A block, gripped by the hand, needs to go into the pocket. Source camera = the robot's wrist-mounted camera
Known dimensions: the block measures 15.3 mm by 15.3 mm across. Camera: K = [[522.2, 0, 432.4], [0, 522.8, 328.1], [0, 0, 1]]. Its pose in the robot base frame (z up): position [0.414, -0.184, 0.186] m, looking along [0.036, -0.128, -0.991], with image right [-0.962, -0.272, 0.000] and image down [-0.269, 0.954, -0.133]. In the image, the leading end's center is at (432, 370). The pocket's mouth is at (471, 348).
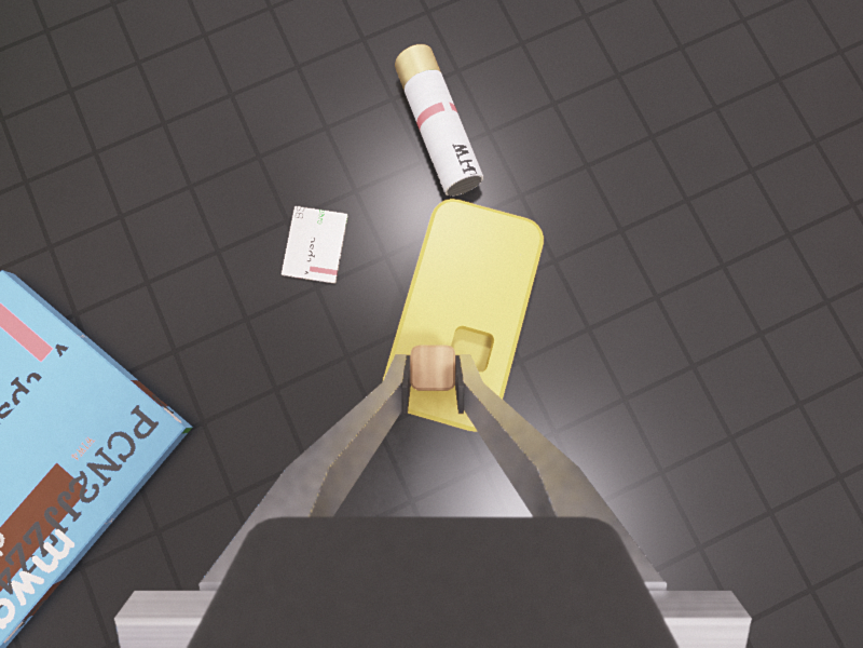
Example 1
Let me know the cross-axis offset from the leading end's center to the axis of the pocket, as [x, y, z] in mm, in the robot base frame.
[-12.0, -12.6, 0.0]

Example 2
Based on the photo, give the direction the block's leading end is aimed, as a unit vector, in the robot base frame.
[0.00, 0.00, -1.00]

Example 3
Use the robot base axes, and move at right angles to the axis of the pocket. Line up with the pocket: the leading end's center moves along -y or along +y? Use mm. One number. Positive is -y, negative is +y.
12.6

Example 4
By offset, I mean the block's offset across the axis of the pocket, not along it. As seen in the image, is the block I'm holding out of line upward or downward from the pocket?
downward

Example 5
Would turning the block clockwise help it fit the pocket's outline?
Yes.

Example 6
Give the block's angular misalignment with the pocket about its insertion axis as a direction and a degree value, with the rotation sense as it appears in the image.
anticlockwise 16 deg

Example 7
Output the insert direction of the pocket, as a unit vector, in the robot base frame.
[0.00, 0.00, -1.00]

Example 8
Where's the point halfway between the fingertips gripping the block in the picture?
(432, 366)

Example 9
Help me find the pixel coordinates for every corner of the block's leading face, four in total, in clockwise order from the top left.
(414, 352), (450, 352), (451, 388), (414, 388)

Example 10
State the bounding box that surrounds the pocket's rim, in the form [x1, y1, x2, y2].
[446, 323, 496, 374]

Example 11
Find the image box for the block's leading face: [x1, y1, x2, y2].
[414, 352, 451, 388]

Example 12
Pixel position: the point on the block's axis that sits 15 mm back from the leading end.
(432, 368)

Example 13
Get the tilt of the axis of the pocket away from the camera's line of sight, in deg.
7

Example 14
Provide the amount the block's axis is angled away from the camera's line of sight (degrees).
3

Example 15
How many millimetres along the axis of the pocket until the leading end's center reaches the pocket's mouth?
Hard to tell from nearly end-on: probably 0 to 8 mm. A look from the side would settle it.

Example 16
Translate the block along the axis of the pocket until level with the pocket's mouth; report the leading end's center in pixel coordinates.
(432, 371)

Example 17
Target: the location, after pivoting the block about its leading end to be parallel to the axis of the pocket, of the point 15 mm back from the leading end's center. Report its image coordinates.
(432, 368)

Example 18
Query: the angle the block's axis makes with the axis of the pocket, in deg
0
